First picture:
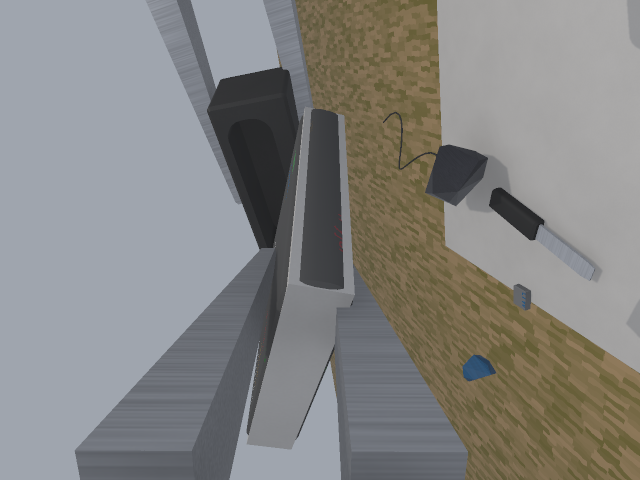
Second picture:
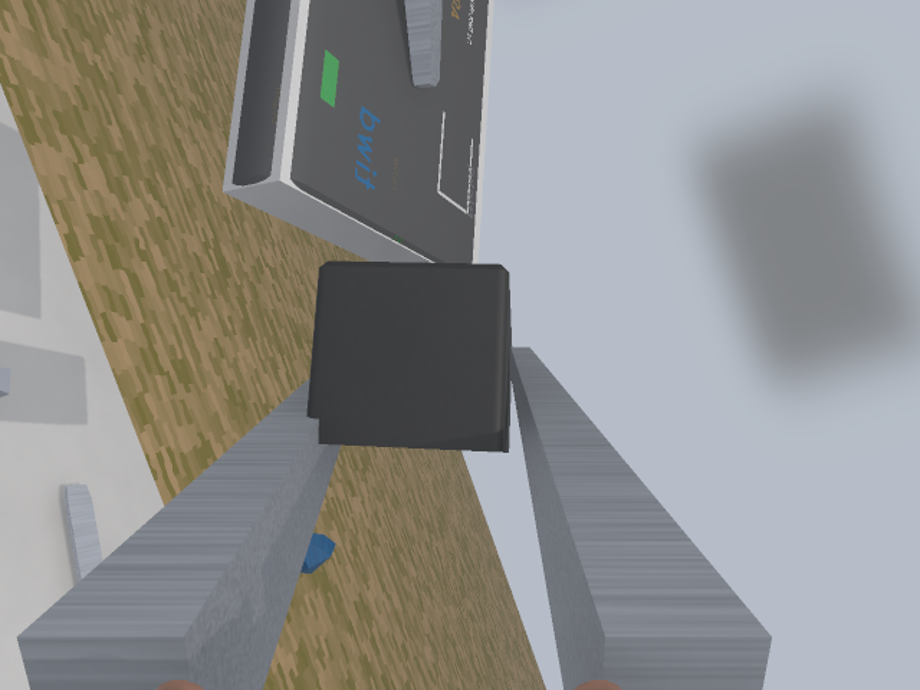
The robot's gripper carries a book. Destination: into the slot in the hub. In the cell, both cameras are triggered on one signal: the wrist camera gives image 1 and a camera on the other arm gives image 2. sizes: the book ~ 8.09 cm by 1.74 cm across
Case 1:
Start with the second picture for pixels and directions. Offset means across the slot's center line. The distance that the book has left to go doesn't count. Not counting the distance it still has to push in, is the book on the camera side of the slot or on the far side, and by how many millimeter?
On the camera side, 6 mm.
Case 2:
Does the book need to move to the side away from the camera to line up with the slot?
Yes
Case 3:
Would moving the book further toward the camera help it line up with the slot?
No
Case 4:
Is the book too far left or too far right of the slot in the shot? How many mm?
Left, 21 mm
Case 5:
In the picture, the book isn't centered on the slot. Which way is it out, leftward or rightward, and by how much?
Leftward, 21 mm
